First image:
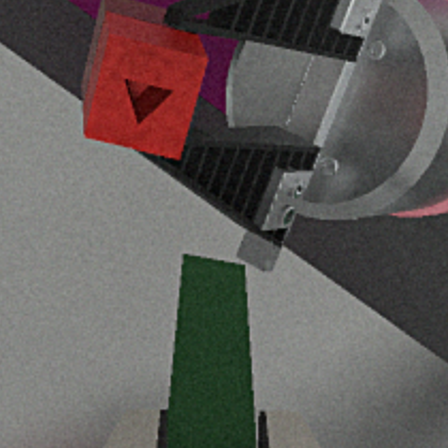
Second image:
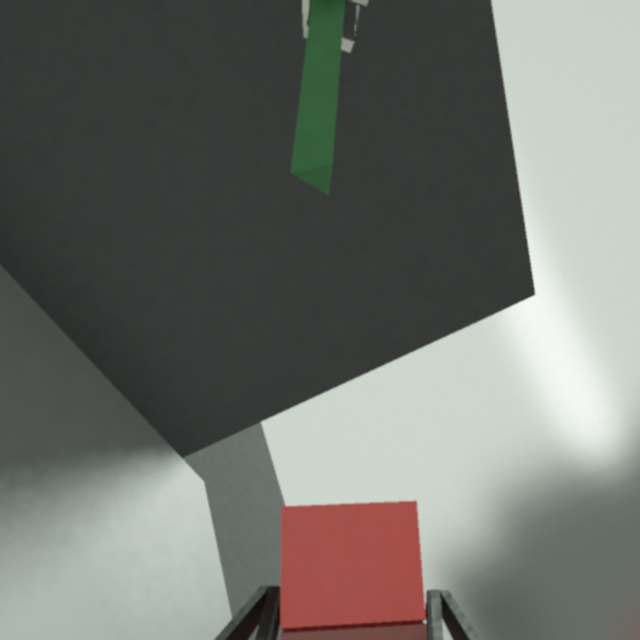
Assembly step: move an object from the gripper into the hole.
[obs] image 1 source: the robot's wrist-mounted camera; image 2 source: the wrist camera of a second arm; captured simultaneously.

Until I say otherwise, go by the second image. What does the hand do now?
Swing the object's tail end 4 deg left and 9 deg toward the camera, pivoting on its leading end. Roll it 5 deg clockwise, as seen from its tail end. Shift the object 4 mm right and 7 mm away from the camera. Then slide it straight in.

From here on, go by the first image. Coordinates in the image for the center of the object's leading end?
(210, 275)

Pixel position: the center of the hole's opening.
(145, 98)

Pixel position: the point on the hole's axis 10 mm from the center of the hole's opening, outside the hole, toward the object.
(148, 114)

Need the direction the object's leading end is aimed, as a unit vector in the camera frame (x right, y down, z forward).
[0.01, -0.38, 0.92]

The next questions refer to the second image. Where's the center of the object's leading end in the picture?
(317, 177)

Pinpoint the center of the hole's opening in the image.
(347, 517)

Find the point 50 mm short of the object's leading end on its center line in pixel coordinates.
(330, 35)

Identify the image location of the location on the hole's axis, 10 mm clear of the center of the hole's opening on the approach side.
(345, 461)

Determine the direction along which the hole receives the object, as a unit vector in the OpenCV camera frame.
[0.07, 0.90, -0.42]

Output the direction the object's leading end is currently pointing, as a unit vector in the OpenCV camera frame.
[0.00, 0.83, -0.56]

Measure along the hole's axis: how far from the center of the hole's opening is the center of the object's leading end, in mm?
68 mm

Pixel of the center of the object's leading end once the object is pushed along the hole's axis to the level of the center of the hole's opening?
(323, 509)

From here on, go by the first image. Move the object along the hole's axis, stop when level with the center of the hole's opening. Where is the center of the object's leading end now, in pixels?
(171, 125)
